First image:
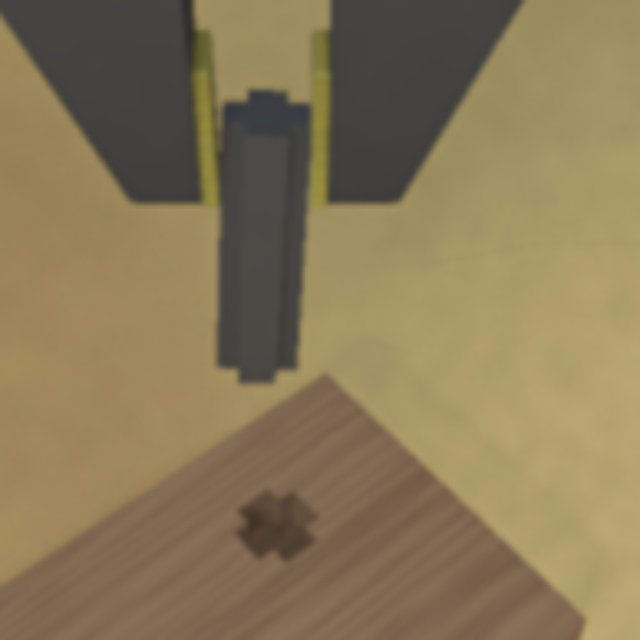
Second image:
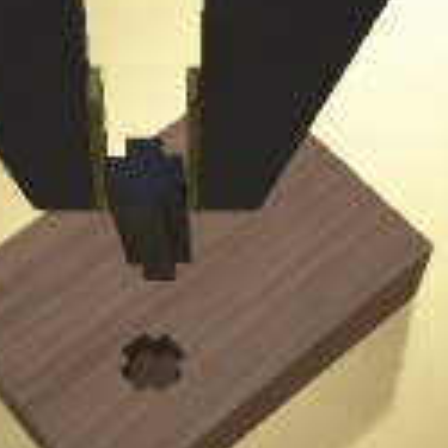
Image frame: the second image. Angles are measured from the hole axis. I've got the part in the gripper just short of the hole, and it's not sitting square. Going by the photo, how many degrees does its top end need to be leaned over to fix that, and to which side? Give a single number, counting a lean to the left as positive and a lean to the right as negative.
-3°
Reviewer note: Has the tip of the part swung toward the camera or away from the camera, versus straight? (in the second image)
The tip has swung 10° away from the camera.
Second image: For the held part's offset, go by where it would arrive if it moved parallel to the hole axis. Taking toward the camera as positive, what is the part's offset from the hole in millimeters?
-1.9 mm
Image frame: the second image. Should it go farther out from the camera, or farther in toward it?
Farther in toward the camera, 1.9 mm.
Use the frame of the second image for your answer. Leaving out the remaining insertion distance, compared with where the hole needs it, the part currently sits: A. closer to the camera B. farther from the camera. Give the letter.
B
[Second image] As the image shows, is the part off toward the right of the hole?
Yes
